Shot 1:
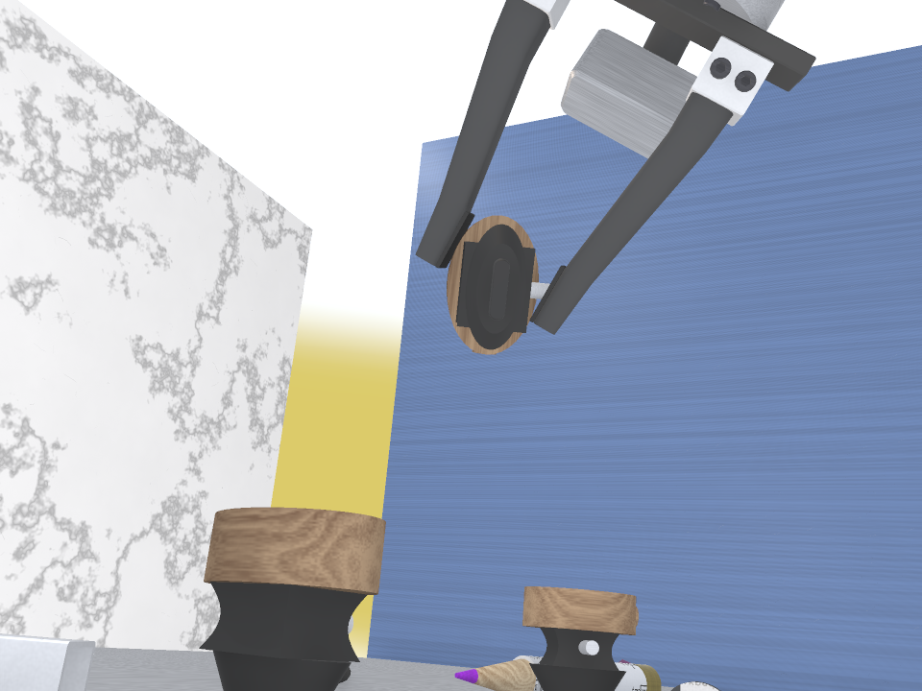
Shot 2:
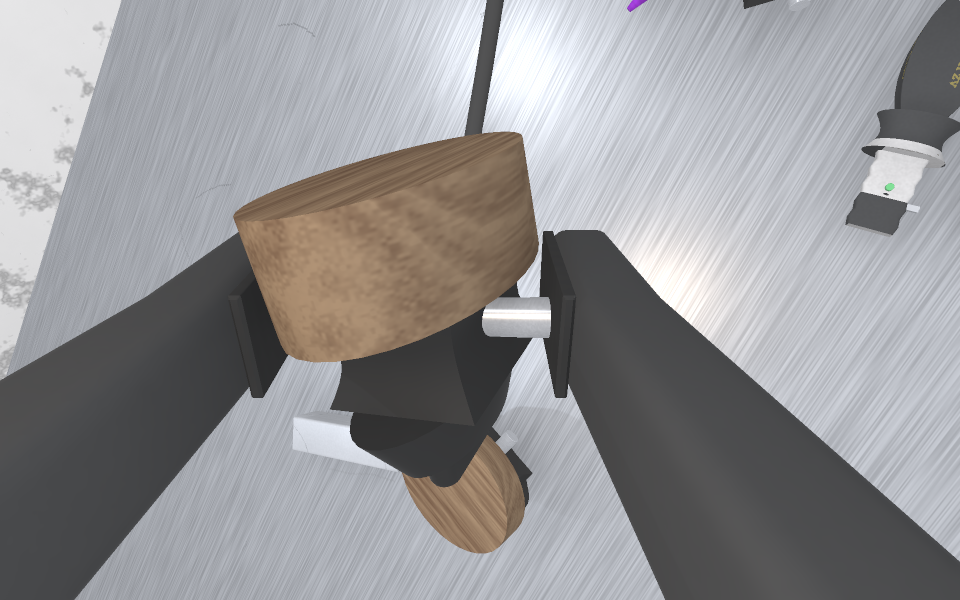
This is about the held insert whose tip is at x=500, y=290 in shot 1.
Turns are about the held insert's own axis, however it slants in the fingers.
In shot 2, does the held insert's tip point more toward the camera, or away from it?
away
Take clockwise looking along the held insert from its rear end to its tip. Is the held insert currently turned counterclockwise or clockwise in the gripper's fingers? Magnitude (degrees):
24° clockwise
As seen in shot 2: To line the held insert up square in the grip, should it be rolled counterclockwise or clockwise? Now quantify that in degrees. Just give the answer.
24° counterclockwise
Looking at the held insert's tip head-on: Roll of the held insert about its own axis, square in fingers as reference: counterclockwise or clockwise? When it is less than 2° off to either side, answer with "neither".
counterclockwise
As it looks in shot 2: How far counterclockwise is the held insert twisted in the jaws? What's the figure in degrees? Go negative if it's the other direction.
-24
